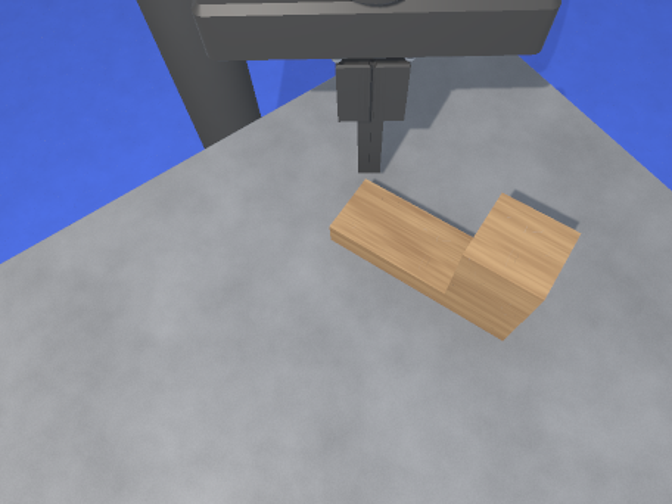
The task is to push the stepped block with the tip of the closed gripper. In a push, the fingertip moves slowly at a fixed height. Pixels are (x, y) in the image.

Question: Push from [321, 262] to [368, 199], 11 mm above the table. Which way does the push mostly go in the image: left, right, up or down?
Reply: up

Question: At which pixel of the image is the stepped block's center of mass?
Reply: [467, 261]

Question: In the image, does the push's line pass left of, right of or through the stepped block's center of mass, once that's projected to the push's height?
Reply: Left of it

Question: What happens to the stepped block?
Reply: It slides, and turns clockwise by about 25° (seen from above).
